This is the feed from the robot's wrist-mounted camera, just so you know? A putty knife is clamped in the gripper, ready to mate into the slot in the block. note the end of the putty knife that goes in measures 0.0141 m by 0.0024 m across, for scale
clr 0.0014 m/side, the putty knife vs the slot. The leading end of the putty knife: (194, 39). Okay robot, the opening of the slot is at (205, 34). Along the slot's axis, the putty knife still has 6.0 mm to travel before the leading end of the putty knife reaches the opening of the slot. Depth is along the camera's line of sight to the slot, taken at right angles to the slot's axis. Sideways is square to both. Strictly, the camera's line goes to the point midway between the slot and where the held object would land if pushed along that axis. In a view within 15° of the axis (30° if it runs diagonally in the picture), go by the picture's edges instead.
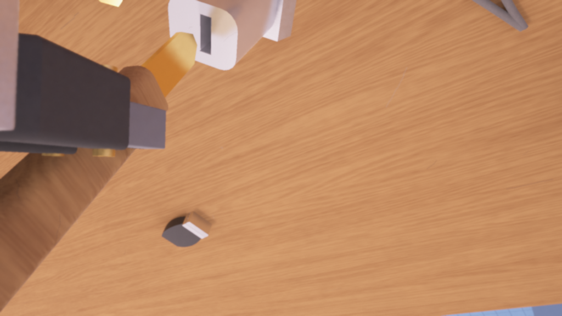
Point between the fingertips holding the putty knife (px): (125, 130)
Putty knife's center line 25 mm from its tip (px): (165, 69)
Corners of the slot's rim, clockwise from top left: (199, 14), (210, 18), (210, 54), (200, 50)
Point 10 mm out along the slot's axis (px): (192, 45)
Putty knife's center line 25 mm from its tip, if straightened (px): (158, 67)
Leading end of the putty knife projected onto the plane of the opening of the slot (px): (201, 33)
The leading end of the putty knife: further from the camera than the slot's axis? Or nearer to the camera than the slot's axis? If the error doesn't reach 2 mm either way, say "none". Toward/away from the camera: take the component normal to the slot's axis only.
none
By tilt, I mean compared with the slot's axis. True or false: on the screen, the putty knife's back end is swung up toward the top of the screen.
False
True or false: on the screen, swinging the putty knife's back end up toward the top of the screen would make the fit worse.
False
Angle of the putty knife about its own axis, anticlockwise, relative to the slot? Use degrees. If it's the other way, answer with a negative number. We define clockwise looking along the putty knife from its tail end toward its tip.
22
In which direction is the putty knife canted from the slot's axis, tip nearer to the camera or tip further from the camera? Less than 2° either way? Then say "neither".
Further
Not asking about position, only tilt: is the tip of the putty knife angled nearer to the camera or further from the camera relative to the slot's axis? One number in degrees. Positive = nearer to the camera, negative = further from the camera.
-4
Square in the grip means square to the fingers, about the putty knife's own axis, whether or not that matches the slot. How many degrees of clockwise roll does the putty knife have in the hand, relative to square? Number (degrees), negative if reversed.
0
